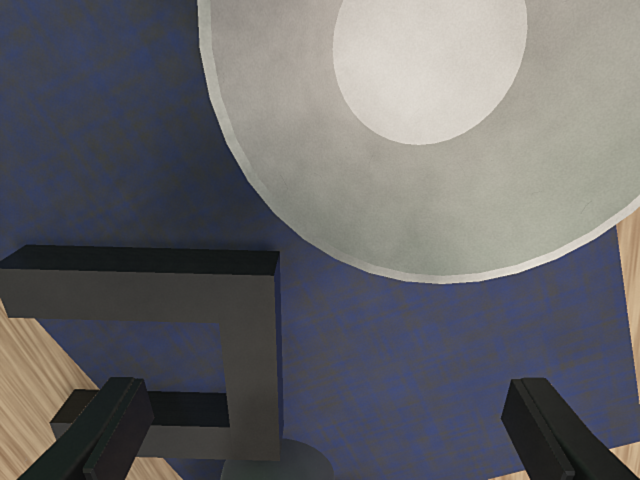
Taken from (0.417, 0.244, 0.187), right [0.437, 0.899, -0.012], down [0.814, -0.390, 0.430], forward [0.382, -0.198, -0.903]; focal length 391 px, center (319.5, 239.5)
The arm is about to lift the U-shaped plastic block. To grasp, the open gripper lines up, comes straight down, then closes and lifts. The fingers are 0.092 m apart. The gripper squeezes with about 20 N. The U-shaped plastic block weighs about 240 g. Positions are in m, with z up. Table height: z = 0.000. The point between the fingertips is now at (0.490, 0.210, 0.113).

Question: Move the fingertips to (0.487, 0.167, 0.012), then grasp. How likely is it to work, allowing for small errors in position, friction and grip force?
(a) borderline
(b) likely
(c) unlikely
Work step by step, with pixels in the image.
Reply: Open fingertips: (158, 264) and (337, 264)
Their height above the table: 0.012 m
Way in: a finger hits the U-shaped plastic block at (142, 272).
Answer: c

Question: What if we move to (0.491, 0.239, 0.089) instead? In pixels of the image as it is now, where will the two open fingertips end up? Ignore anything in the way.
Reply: (262, 306) and (568, 306)

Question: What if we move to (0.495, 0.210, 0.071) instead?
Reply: (205, 315) and (460, 314)

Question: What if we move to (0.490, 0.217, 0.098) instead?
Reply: (192, 351) and (510, 351)

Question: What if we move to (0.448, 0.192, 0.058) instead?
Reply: (100, 214) and (359, 213)

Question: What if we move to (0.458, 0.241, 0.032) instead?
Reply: (246, 160) and (477, 159)

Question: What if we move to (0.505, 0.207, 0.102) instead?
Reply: (186, 406) and (492, 407)
